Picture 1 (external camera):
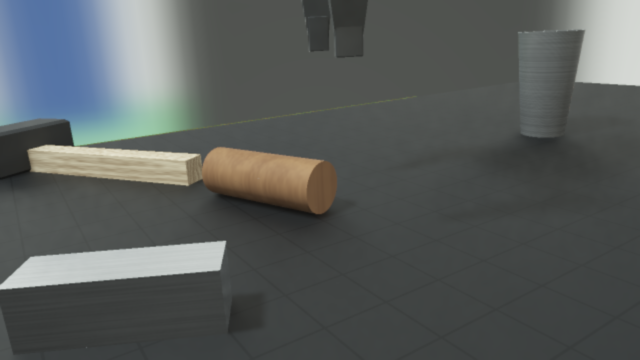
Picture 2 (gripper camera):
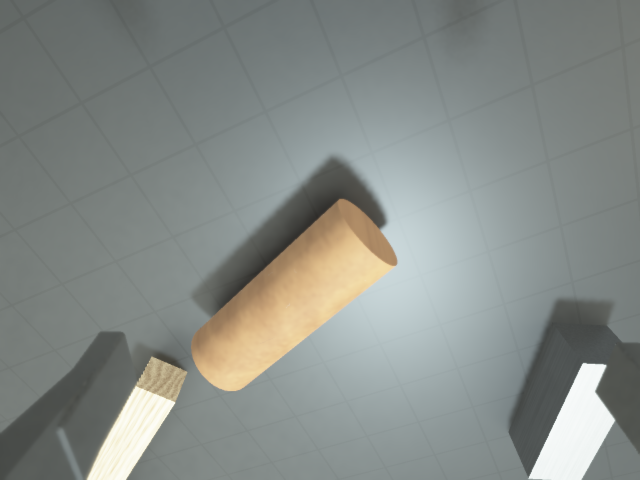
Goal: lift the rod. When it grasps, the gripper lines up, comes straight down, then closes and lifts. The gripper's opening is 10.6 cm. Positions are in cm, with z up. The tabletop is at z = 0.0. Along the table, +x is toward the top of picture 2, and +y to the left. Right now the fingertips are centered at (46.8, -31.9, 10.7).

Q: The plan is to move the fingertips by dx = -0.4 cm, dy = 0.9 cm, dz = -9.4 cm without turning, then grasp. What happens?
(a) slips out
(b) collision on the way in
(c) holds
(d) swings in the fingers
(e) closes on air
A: a
